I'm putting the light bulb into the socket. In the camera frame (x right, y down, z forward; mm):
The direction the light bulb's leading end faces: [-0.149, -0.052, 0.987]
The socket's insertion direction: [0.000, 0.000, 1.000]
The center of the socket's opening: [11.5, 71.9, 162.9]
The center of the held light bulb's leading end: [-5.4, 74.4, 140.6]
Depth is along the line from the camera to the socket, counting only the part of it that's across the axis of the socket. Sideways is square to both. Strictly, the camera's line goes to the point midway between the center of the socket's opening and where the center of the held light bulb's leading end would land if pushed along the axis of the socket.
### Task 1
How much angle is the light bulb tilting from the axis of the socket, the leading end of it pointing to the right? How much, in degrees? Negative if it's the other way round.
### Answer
-8.4
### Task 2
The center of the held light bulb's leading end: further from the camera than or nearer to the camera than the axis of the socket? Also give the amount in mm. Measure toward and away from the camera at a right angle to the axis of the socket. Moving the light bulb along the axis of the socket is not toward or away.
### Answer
2 mm further
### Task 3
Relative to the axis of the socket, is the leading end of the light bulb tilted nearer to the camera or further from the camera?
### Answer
nearer
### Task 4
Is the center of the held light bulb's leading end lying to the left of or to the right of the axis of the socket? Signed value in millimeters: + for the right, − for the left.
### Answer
-17
